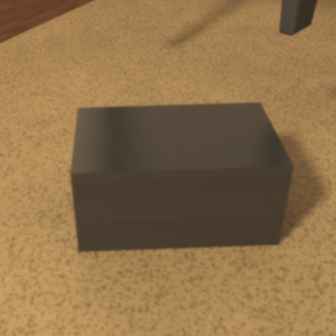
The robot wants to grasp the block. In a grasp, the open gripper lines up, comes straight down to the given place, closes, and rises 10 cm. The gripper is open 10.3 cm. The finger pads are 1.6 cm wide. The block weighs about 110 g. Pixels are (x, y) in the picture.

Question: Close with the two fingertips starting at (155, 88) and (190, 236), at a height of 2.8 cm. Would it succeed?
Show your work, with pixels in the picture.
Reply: Way in: clear.
The fingers overlap it by 0.7 cm from their tips.
Width at the pads: 4.6 cm
Once gripped, the pads press on it head-on.
Weight: about 110 g
Center of mass: (173, 173), 0.2 cm horizontally from the middle of where it's gripped
The pads can hold that.
Answer: Yes
